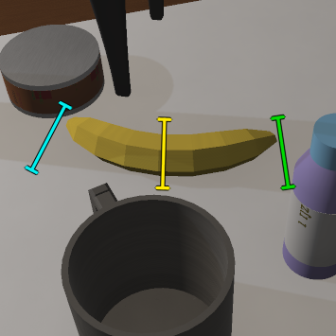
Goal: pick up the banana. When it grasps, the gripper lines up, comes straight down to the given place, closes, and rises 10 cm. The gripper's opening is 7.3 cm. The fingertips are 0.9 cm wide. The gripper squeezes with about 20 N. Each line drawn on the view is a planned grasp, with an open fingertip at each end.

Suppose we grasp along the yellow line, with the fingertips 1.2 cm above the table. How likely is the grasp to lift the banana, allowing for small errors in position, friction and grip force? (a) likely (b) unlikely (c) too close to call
a
